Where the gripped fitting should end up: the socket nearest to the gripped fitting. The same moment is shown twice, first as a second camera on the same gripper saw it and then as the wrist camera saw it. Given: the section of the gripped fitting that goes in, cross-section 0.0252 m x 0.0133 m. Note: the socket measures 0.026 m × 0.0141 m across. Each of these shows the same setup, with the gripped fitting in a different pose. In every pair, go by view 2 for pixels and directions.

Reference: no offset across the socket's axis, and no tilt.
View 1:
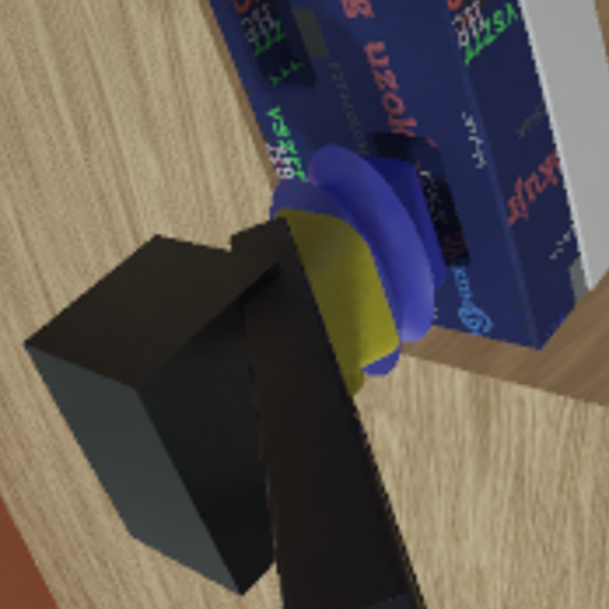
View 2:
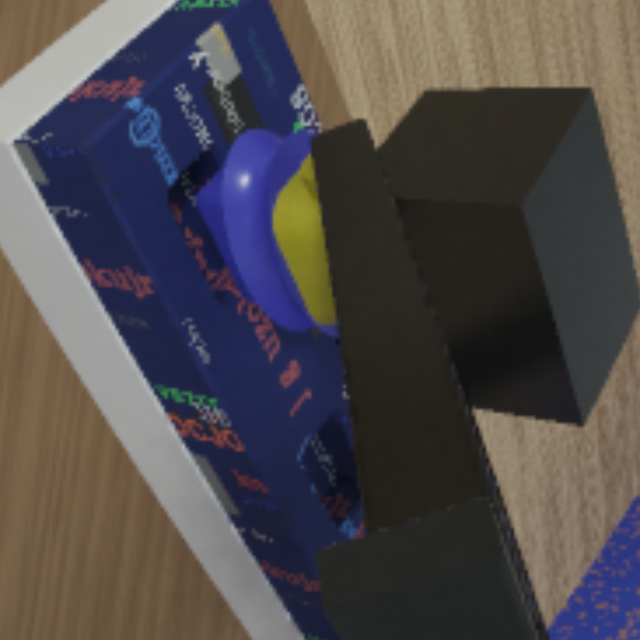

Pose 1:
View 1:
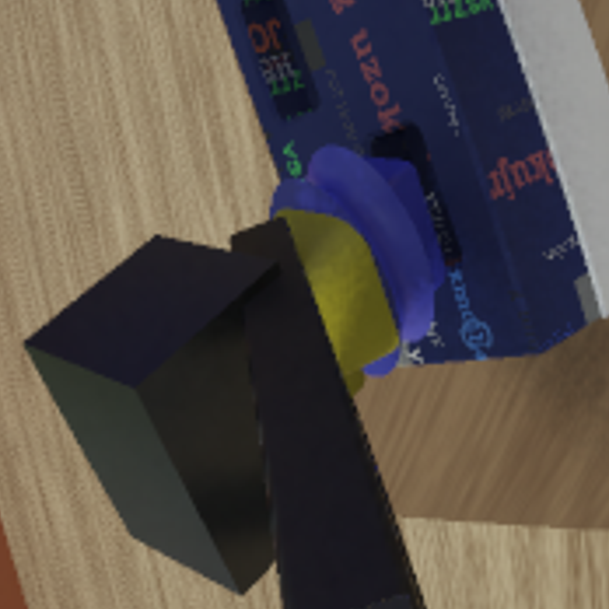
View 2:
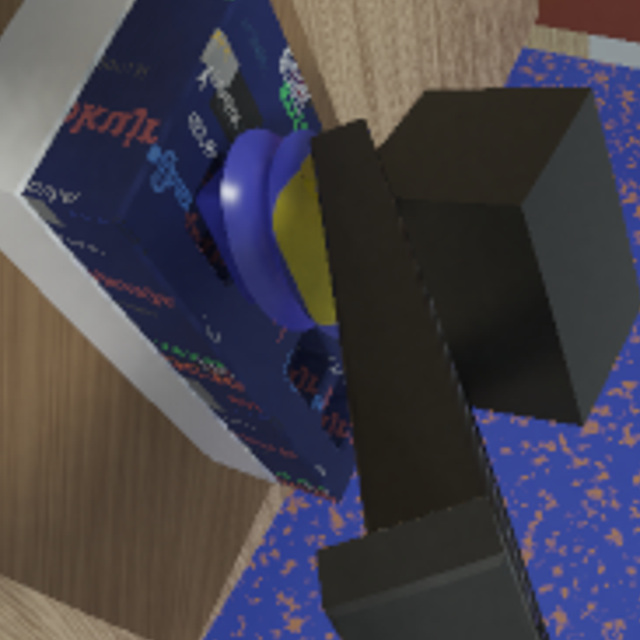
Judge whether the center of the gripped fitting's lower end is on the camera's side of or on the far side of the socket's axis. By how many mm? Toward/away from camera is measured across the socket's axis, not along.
2.0 mm to the camera's side
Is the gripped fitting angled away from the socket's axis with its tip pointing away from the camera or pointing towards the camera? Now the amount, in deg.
16° away
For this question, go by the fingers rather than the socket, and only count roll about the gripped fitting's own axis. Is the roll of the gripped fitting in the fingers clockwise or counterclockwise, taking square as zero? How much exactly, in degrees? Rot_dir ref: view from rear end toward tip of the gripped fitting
0°
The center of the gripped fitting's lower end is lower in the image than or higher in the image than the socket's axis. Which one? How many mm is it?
0.5 mm lower
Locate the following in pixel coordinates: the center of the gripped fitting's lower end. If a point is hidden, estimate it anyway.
(239, 228)
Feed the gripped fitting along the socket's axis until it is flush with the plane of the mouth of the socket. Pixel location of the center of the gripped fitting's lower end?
(219, 223)
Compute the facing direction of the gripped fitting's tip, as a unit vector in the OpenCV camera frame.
[-0.74, 0.00, 0.67]

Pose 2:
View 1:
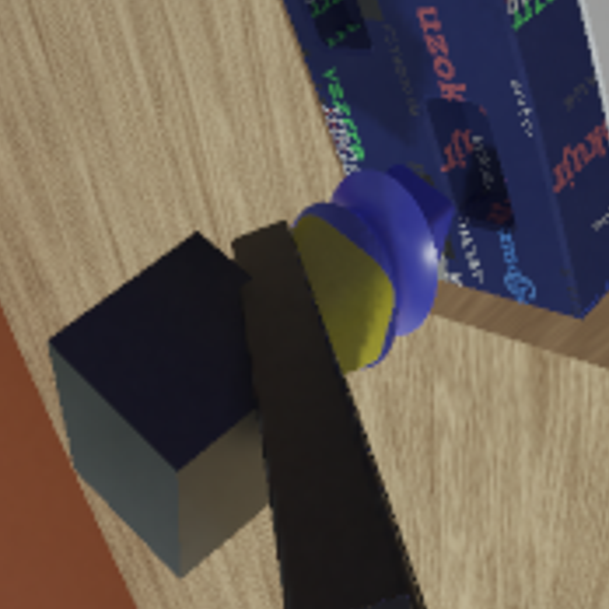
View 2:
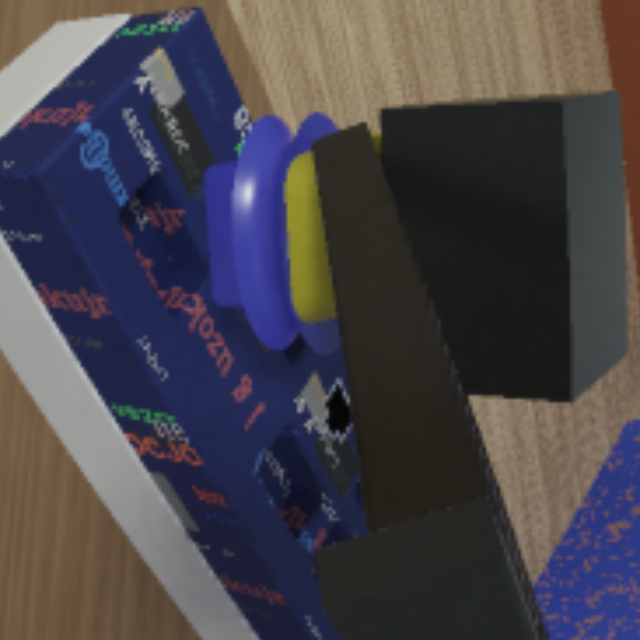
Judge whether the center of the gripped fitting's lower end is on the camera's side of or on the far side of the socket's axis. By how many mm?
1.4 mm to the camera's side
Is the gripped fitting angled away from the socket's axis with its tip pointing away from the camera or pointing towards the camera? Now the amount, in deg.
1° towards
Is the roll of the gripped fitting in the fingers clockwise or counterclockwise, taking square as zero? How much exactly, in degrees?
31° clockwise
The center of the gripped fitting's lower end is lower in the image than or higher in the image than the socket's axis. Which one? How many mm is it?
3.0 mm higher
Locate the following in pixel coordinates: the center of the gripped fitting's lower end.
(229, 232)
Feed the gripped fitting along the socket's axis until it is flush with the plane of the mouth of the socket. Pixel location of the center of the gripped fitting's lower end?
(164, 229)
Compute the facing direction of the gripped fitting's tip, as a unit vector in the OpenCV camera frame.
[-0.79, 0.05, 0.61]

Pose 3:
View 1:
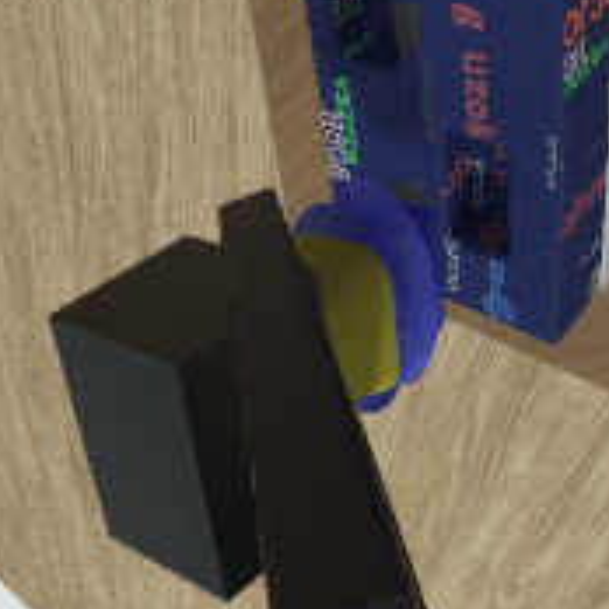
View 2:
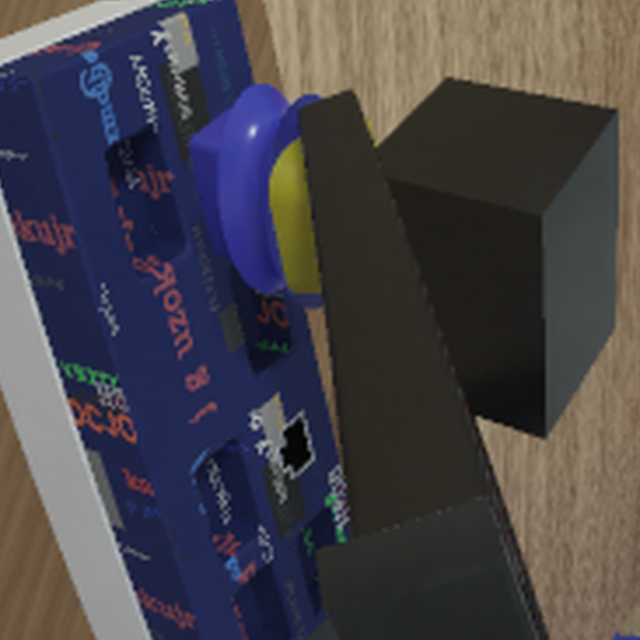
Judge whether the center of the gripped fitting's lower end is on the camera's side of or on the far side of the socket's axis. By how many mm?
0.7 mm to the far side
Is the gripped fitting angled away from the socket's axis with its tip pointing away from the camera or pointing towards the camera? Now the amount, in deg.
5° towards
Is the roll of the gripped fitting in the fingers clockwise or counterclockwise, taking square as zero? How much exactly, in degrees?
5° clockwise
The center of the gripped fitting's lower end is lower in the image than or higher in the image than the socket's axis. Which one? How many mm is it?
5.2 mm higher
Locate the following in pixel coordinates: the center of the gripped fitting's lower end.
(223, 180)
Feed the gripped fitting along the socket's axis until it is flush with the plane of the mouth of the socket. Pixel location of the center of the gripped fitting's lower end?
(155, 175)
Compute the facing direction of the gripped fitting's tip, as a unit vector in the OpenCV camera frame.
[-0.77, -0.18, 0.61]

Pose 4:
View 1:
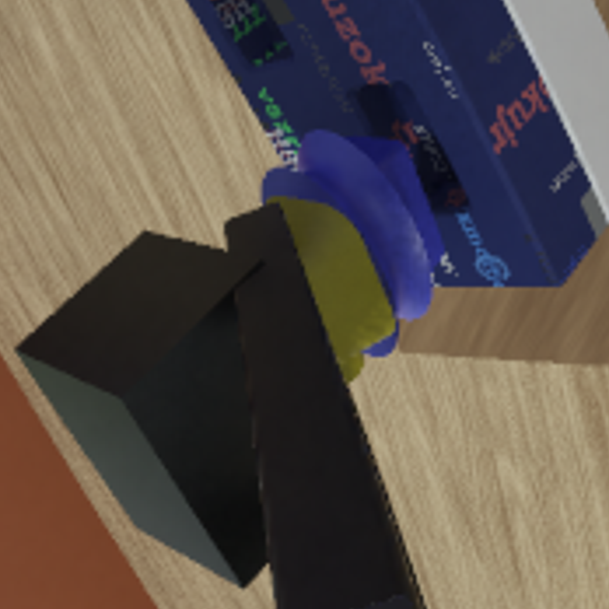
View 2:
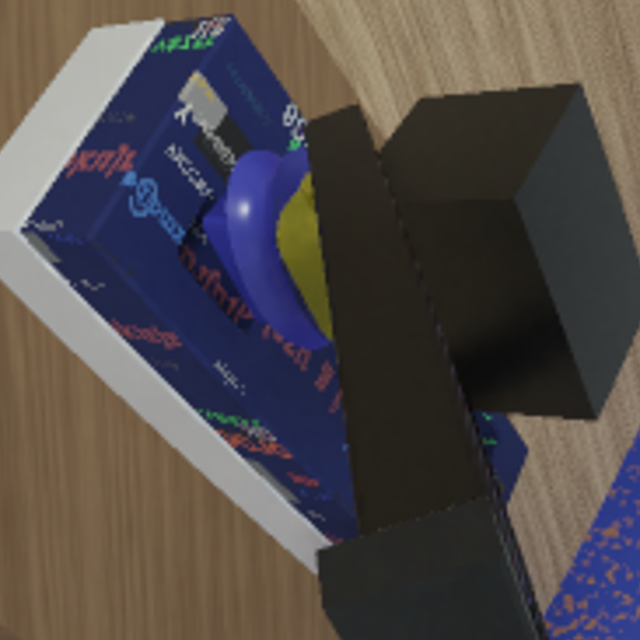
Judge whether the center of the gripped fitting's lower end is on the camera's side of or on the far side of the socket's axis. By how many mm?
3.7 mm to the camera's side
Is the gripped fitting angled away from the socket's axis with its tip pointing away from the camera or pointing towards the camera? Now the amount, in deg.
1° away
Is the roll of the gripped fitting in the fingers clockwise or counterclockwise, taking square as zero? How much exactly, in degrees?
0°
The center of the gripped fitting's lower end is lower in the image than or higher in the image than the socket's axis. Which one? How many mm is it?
2.8 mm higher
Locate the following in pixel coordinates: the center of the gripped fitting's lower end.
(247, 251)
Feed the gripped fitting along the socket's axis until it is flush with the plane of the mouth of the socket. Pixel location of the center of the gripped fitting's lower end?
(220, 249)
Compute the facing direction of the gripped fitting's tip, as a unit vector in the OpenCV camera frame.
[-0.72, 0.08, 0.69]
